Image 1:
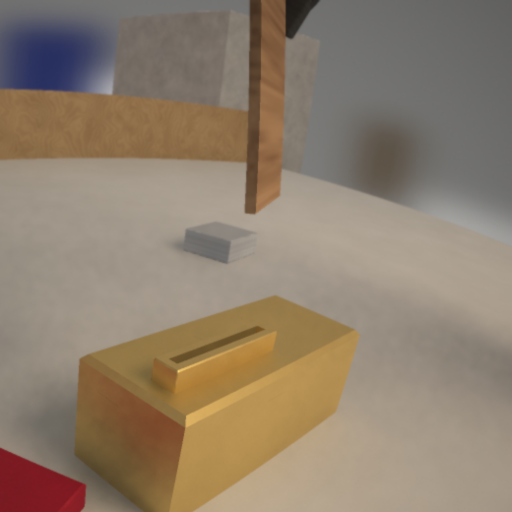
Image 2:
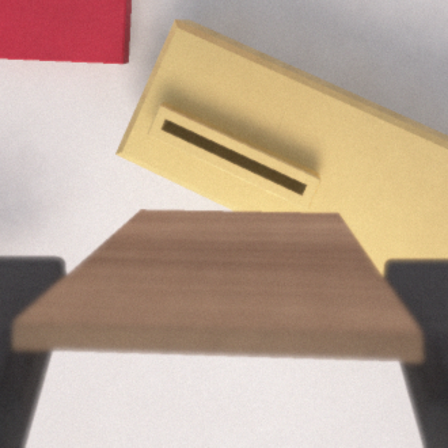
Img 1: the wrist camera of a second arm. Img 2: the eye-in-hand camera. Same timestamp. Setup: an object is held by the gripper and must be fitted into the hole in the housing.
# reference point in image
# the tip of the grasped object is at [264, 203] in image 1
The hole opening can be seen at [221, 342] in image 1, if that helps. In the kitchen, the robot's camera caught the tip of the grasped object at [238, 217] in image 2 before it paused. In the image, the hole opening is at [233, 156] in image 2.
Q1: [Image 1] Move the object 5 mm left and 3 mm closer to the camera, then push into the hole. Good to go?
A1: No. Swing the object's rear end 6 degrees right, pivoting on its tip. Twist it 24 degrees clockwise, as seen from its rear end. Then make that move, and push it straight in.
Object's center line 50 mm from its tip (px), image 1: [269, 11]
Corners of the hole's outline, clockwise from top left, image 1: [168, 358], [257, 325], [265, 329], [177, 363]
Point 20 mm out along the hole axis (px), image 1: [233, 274]
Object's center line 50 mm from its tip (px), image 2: [225, 282]
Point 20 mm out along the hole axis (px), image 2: [228, 173]
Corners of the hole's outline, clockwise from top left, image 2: [165, 118], [307, 184], [302, 196], [160, 129]
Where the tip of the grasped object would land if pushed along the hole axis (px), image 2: [246, 174]
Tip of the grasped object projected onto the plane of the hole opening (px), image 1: [238, 342]

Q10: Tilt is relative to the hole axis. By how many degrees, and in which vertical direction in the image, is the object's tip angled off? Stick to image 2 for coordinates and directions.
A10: 6° down

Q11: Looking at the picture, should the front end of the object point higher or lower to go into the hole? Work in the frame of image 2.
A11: higher
